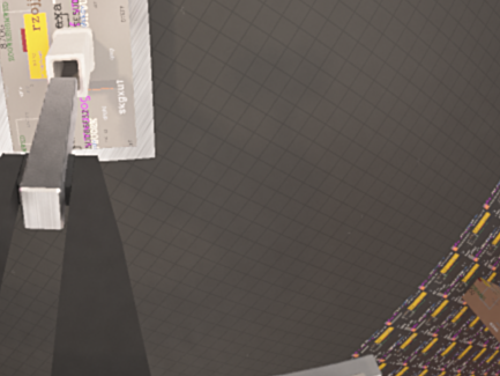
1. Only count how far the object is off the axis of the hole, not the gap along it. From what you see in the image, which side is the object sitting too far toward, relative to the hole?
The right
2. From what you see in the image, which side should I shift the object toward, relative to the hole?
The left
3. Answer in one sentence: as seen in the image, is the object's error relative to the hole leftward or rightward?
Its error is rightward.
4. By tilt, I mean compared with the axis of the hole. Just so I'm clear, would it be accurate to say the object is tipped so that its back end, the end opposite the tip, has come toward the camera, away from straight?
No
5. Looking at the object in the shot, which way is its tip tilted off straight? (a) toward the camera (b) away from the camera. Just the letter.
a
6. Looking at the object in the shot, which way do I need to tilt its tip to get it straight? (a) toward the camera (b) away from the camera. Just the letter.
b
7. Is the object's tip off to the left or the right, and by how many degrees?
The left, 2°
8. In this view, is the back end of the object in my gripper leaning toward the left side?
No
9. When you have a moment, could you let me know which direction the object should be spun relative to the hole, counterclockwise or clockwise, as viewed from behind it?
Counterclockwise
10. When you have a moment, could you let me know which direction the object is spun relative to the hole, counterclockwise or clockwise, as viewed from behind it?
Clockwise
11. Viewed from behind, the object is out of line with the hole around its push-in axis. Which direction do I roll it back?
Counterclockwise
